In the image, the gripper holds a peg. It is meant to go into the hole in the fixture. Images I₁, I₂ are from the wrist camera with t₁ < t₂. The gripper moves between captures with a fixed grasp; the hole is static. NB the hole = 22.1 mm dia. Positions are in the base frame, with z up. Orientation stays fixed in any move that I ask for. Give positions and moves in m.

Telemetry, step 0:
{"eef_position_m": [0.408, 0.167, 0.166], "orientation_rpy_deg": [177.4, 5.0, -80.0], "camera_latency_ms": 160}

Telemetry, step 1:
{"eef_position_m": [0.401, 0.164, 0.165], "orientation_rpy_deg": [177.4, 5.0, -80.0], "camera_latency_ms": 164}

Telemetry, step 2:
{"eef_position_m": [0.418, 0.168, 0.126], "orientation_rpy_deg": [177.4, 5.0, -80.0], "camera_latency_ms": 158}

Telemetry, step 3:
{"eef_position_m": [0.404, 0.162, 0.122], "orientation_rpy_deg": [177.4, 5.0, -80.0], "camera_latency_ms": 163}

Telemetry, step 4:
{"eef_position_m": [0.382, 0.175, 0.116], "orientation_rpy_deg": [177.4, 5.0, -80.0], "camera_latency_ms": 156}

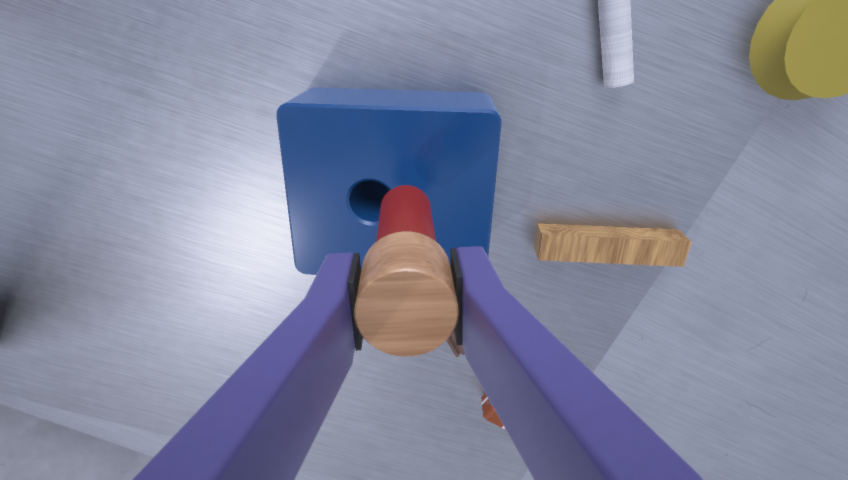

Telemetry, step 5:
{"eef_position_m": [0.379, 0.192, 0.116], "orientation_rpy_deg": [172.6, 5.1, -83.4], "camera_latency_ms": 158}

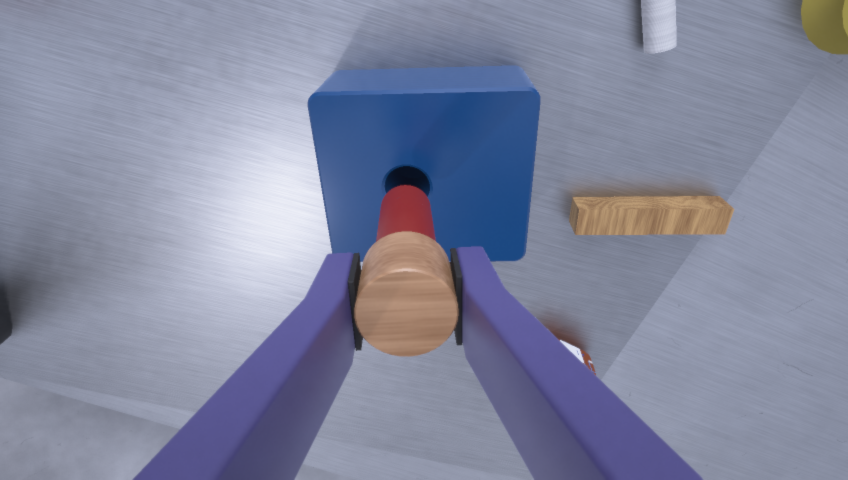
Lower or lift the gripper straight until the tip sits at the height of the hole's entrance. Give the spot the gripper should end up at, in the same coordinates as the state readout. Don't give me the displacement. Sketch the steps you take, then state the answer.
Now at [0.379, 0.192, 0.116]
Move by [0.000, 0.000, -0.023]
x: 0.379 + 0.000 = 0.379
y: 0.192 + 0.000 = 0.192
z: 0.116 - 0.023 = 0.093
Final answer: [0.379, 0.192, 0.093]

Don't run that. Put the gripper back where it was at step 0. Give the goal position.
[0.408, 0.167, 0.166]

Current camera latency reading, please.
158 ms
